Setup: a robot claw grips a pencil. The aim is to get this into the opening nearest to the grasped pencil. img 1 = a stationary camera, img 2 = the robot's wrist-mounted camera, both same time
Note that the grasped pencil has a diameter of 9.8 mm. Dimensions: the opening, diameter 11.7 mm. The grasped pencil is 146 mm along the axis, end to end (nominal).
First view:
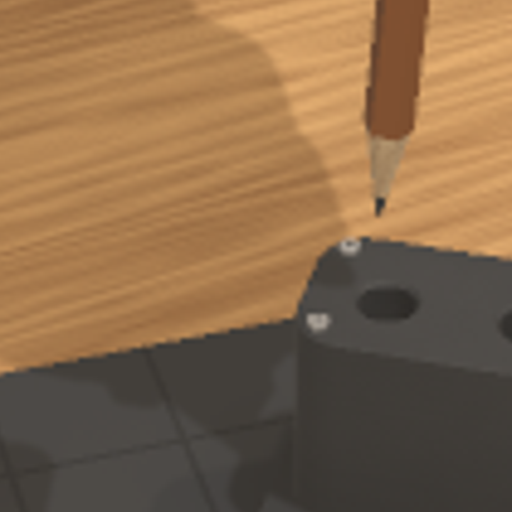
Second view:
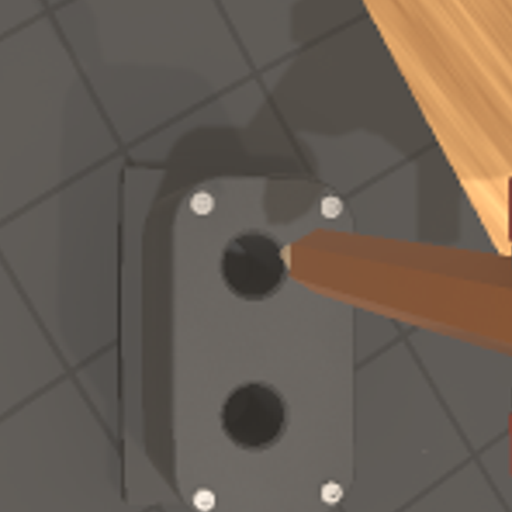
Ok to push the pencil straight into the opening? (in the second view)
No. Tilt the pencil's back end 4.1° toward the top of the picture, pivoting on its leading end. Move the pencil 2.1 mm toward the bottom of the picture. Then slide it straight in.
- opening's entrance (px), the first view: (386, 300)
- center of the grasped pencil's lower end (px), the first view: (378, 214)
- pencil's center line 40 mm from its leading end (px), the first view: (398, 42)
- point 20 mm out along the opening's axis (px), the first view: (388, 219)
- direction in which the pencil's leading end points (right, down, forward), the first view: [-0.11, 0.84, 0.53]
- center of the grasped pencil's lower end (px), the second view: (281, 252)
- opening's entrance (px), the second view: (254, 265)
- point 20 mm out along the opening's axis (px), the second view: (280, 264)
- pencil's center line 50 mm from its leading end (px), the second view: (382, 276)
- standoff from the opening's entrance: 20.5 mm
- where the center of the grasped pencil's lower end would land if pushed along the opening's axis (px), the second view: (255, 253)
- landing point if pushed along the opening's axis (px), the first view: (376, 298)
